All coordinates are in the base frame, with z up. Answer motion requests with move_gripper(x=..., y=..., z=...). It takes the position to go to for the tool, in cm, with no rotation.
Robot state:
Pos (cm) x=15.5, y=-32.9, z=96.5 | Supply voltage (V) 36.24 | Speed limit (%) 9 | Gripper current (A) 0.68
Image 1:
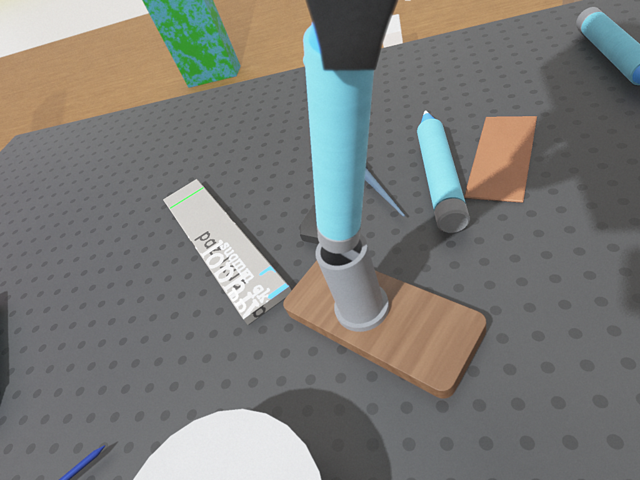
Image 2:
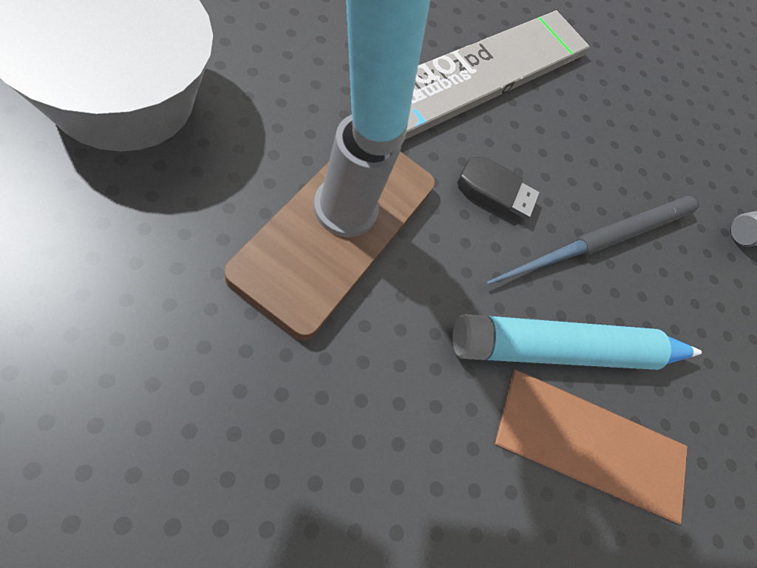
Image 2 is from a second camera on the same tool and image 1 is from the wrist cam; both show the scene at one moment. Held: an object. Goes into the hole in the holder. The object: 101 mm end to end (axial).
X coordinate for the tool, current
15.5 cm
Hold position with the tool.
move_gripper(x=15.5, y=-32.9, z=96.5)
